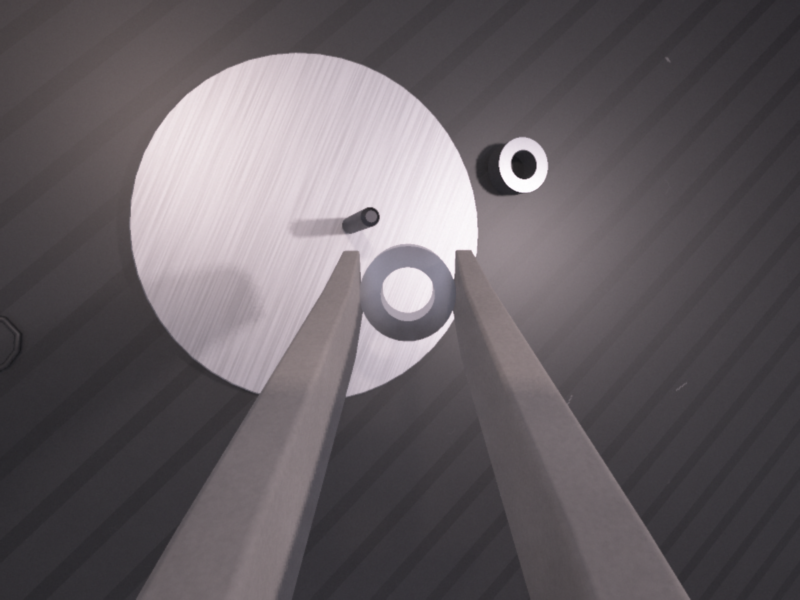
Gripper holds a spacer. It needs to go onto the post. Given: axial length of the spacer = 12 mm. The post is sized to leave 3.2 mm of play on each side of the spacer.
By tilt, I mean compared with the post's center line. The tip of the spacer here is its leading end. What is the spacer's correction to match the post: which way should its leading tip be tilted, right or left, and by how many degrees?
Left, 17 degrees

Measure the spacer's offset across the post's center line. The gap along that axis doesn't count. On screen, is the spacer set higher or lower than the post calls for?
lower

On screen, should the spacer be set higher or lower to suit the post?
higher

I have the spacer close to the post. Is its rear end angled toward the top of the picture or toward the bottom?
Bottom

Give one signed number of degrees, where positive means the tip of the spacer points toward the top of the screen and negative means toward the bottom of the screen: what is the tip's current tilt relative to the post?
6

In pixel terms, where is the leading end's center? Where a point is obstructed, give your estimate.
(407, 288)

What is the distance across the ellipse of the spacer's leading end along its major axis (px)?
89 px

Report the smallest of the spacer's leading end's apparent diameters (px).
87 px

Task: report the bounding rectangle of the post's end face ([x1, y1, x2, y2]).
[365, 210, 376, 222]

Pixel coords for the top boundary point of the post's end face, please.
(371, 210)

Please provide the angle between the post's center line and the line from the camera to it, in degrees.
15°

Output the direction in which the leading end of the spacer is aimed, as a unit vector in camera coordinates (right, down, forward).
[0.01, -0.16, 0.99]

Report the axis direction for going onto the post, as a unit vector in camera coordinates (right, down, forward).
[-0.29, -0.05, 0.96]

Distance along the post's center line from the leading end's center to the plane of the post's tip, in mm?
Can't tell exactly from nearly end-on: probably 33 to 52 mm. A side view would help.

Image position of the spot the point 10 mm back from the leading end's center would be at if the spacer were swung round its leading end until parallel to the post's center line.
(419, 289)

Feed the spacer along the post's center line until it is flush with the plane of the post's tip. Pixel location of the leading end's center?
(371, 284)
